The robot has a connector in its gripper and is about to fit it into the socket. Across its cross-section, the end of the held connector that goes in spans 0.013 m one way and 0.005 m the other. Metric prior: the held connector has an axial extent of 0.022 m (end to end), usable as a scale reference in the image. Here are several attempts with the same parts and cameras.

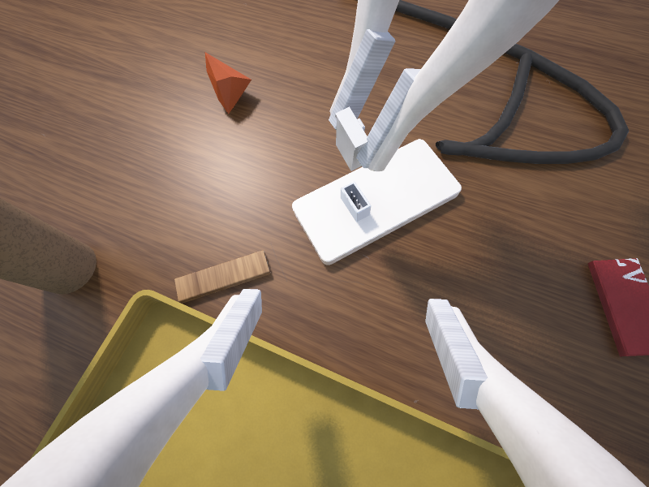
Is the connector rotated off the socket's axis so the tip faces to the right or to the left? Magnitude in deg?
left, 2°
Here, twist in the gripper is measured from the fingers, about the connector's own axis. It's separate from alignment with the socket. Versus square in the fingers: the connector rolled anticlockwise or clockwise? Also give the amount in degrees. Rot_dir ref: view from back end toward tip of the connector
clockwise, 2°
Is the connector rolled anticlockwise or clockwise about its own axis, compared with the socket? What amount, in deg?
clockwise, 1°
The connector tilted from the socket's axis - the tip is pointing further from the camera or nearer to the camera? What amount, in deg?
further, 10°
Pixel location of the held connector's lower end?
[348, 155]
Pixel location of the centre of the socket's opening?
[355, 196]
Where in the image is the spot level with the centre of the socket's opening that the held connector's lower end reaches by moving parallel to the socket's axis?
[347, 190]

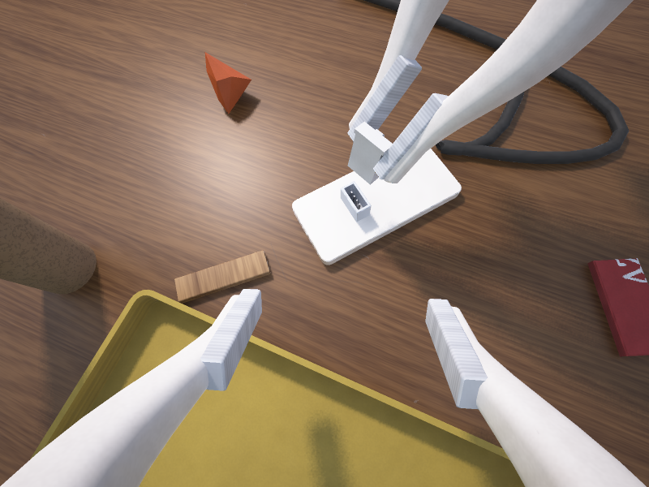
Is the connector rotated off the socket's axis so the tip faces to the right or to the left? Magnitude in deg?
left, 7°
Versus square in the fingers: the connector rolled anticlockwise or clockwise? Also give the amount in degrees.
anticlockwise, 16°
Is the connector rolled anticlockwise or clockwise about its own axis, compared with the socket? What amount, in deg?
anticlockwise, 16°
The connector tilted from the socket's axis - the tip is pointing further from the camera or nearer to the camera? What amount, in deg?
nearer, 5°
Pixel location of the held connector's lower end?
[362, 172]
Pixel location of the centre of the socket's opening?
[355, 196]
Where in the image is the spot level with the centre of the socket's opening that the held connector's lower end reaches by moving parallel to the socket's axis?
[360, 194]

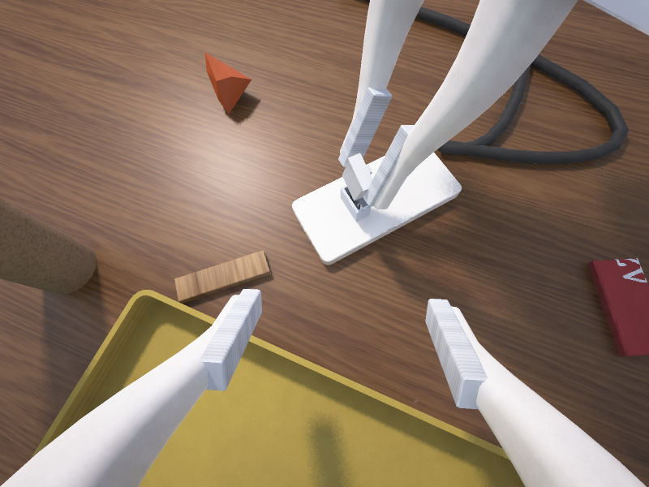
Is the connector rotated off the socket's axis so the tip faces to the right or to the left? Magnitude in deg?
left, 9°
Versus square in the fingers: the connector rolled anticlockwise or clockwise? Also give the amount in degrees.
0°
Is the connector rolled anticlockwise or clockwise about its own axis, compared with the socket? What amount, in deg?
clockwise, 4°
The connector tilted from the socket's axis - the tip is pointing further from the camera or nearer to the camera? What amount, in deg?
further, 15°
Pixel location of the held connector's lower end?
[352, 186]
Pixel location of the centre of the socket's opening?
[355, 196]
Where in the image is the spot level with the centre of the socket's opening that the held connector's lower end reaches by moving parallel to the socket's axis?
[352, 192]

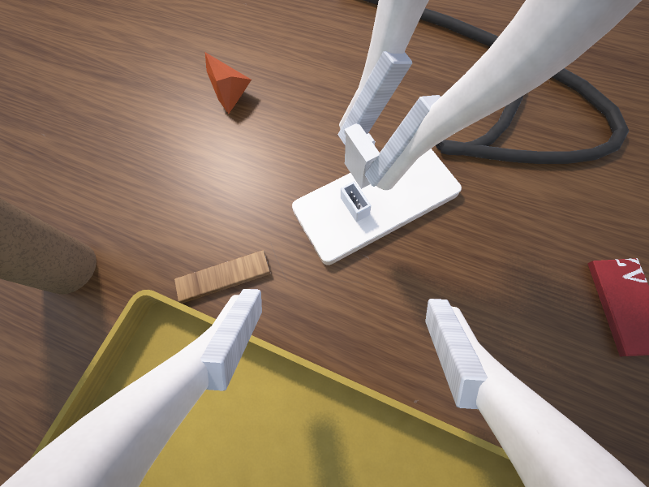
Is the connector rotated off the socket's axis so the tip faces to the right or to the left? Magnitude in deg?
left, 1°
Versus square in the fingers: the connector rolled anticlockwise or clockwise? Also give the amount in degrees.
0°
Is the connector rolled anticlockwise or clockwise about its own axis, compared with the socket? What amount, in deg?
0°
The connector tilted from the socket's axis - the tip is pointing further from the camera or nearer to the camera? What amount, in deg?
further, 4°
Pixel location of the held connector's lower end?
[358, 173]
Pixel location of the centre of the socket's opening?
[355, 196]
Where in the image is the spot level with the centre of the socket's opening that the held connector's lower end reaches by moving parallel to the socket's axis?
[355, 205]

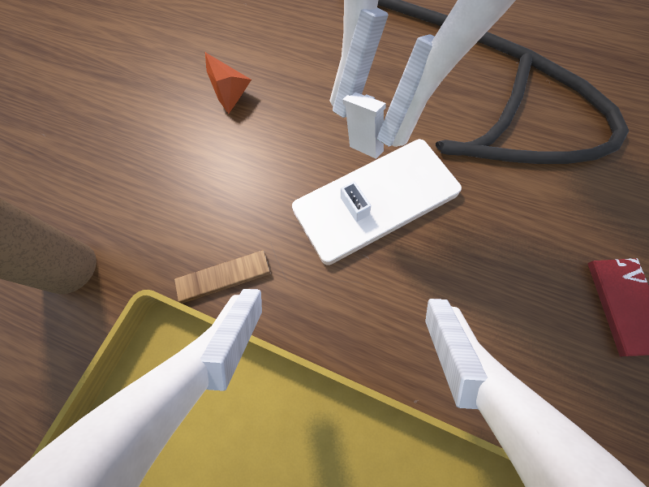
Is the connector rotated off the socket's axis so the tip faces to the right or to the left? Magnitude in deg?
right, 8°
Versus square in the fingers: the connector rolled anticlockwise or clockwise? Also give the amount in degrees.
clockwise, 1°
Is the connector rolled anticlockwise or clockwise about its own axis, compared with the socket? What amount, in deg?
anticlockwise, 21°
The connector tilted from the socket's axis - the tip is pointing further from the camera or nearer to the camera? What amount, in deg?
nearer, 12°
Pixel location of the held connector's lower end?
[366, 149]
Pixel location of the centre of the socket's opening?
[355, 196]
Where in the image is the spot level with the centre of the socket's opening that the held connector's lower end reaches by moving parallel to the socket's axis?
[362, 187]

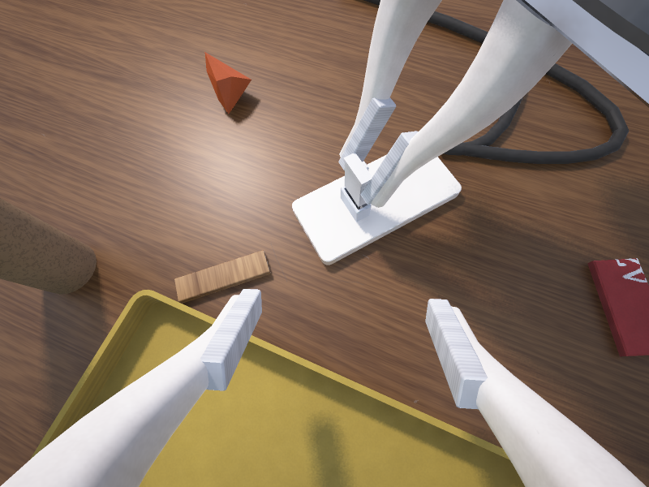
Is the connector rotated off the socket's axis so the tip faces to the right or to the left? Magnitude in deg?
0°
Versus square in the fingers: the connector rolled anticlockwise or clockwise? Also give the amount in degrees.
0°
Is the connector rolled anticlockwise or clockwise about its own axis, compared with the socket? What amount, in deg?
0°
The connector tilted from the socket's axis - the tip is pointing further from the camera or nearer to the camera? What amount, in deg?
0°
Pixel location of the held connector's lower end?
[355, 194]
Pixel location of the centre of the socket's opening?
[355, 196]
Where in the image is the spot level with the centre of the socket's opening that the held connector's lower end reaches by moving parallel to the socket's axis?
[355, 196]
